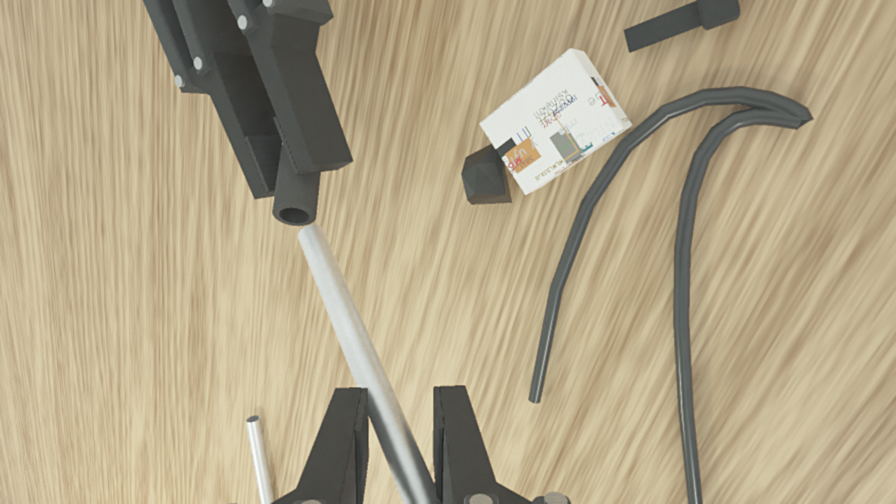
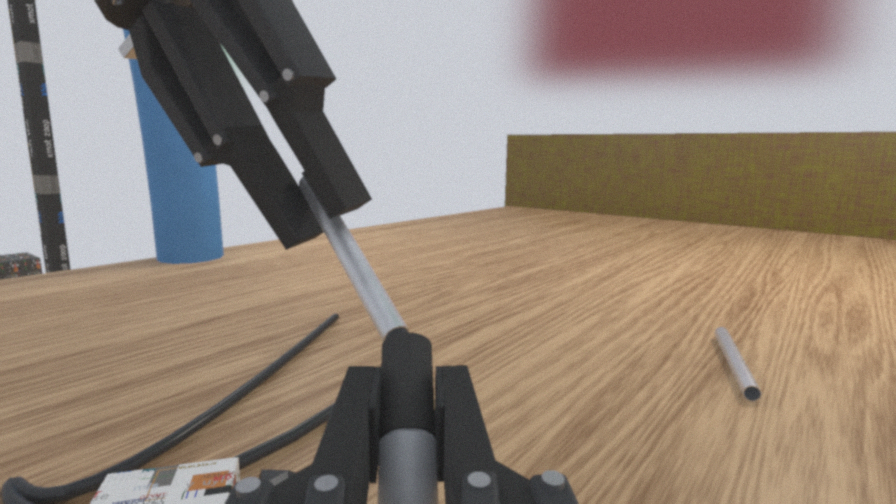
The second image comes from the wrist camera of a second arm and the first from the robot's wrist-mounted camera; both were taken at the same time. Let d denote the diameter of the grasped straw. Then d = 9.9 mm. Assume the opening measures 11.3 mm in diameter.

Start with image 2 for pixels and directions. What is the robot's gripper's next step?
Swing the grasped straw's tail end 23.6° right and 9.4° to the near side, pivoting on its leading end. Shift the grasped straw 4 mm right and 6 mm to the near side. Then slide it straight in.
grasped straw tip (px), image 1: [310, 233]
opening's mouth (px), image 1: [294, 215]
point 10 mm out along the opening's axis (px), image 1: [291, 238]
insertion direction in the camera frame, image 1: [-0.03, -0.88, 0.47]
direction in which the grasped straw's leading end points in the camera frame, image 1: [-0.44, -0.72, 0.53]
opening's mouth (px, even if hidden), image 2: [406, 344]
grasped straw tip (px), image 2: [396, 336]
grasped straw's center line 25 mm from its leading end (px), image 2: [370, 290]
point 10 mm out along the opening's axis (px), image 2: [406, 319]
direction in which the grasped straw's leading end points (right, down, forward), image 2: [0.46, 0.58, -0.67]
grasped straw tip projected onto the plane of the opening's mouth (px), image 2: [396, 354]
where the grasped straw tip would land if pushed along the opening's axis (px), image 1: [312, 218]
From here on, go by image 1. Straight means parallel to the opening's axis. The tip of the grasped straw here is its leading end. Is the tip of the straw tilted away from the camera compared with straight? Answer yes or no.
yes
